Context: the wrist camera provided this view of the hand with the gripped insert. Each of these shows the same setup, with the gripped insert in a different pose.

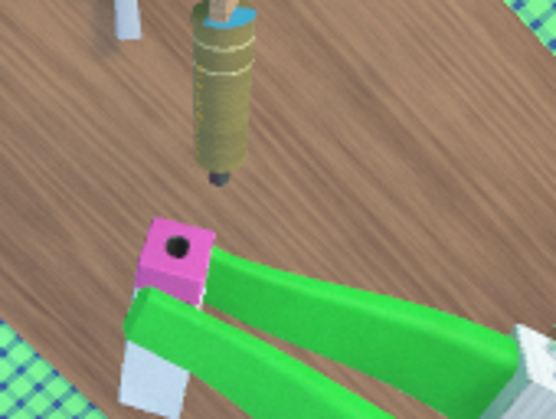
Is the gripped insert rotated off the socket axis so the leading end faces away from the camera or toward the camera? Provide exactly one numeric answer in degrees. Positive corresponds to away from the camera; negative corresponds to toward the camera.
3
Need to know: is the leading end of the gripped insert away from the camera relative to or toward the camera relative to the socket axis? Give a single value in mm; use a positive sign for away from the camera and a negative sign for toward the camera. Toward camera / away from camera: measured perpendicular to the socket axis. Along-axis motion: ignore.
5
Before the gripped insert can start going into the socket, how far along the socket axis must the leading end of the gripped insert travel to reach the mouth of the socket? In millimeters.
16 mm

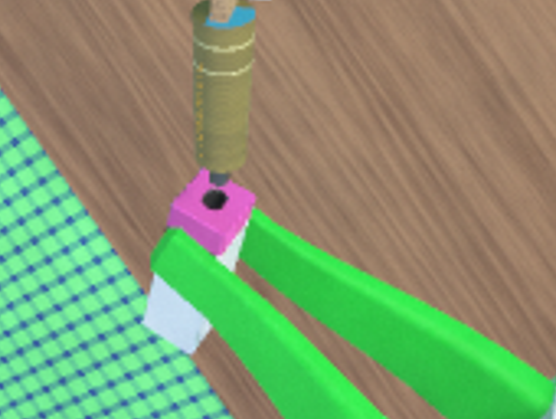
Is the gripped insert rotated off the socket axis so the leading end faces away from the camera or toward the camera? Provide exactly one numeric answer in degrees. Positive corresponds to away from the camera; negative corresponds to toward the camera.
-2
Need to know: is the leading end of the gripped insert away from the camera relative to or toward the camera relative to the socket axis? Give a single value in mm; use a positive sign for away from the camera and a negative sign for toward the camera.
-6
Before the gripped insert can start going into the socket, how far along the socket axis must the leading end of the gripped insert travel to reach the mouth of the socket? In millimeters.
12 mm

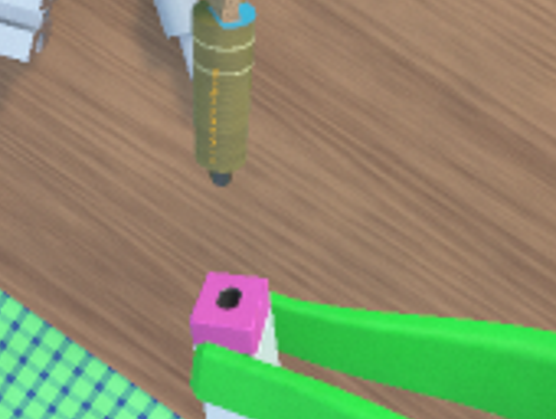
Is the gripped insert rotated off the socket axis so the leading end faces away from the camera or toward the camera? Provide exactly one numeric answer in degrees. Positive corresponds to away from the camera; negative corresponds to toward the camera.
6
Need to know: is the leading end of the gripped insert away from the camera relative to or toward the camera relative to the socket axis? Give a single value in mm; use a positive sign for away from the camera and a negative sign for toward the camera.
3
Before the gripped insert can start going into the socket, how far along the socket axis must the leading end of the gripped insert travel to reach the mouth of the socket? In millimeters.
29 mm

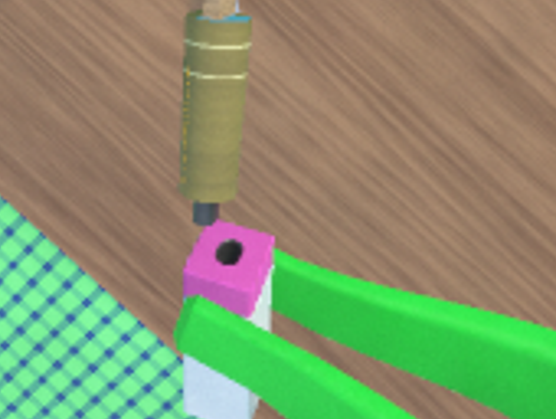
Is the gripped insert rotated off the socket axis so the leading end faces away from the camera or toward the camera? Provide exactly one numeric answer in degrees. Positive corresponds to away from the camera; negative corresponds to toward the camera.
-19
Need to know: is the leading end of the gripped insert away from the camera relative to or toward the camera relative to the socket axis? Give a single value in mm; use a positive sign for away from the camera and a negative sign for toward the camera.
-3
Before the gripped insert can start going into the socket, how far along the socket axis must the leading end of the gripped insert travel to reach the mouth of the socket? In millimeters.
11 mm

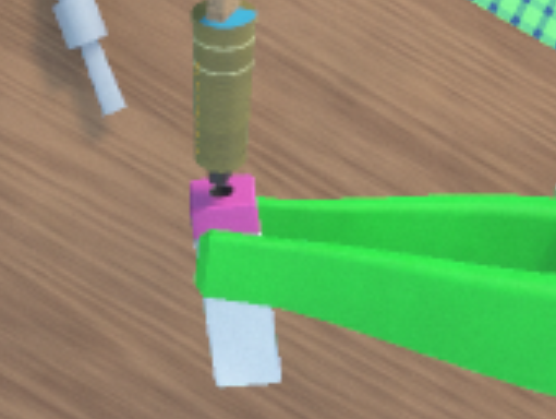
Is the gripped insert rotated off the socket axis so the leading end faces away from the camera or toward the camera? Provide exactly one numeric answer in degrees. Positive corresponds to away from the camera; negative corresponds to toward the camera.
17
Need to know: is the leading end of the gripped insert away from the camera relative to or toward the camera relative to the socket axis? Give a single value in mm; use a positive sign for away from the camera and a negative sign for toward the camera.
-4
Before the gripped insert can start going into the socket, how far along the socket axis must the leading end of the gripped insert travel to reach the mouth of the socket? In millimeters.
5 mm

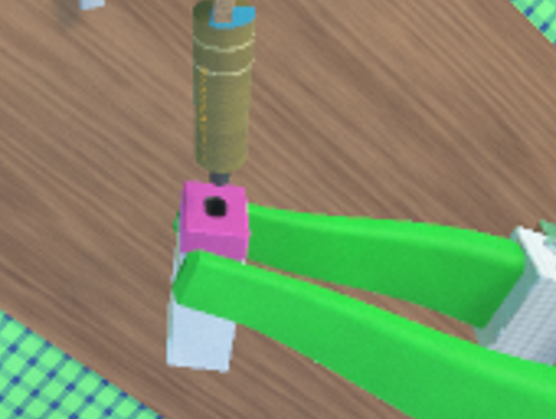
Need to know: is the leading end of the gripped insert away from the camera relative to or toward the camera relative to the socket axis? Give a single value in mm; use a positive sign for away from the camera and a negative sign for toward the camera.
-1
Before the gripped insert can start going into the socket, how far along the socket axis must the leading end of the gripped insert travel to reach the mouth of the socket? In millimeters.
9 mm

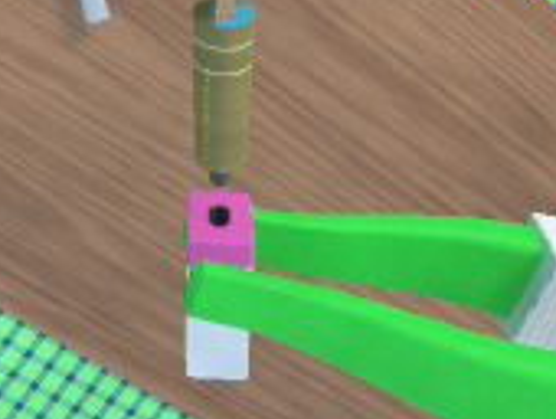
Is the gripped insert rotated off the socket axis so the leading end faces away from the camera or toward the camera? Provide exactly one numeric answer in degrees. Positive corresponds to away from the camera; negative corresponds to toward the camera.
0
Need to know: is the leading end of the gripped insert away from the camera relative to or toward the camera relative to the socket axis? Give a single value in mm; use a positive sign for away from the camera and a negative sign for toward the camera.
0
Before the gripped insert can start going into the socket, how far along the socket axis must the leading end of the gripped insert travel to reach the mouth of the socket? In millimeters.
10 mm

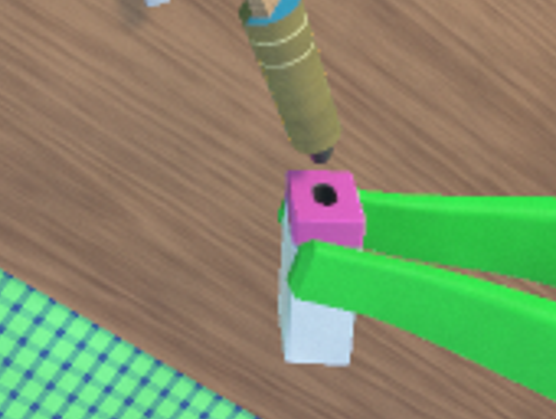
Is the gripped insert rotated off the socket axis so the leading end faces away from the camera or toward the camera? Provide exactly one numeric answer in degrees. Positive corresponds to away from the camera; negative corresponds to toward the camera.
9
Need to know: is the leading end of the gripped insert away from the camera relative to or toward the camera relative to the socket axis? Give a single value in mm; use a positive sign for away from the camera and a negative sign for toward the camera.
6
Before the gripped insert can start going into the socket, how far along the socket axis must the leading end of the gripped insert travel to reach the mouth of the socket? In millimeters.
6 mm
